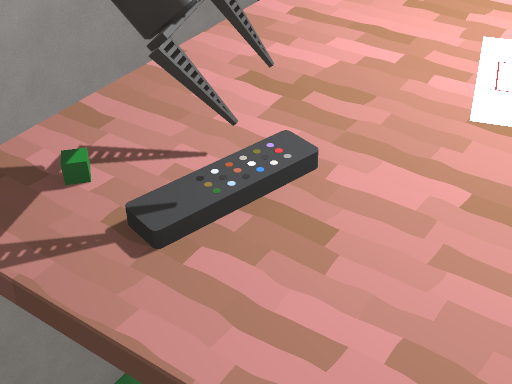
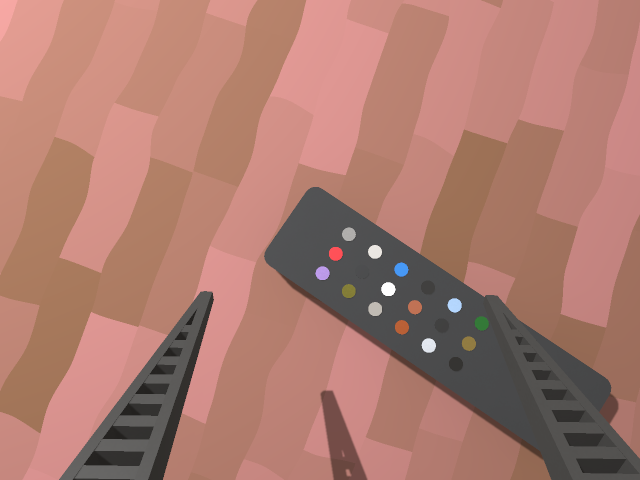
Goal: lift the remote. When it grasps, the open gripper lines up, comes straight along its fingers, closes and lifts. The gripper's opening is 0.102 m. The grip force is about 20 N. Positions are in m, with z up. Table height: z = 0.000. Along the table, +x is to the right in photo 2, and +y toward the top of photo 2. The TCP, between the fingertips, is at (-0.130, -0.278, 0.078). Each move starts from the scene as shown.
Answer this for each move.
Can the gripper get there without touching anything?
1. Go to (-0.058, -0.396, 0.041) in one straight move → Yes
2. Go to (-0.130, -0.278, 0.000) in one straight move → No
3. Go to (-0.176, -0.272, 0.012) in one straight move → No
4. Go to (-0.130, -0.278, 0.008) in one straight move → No
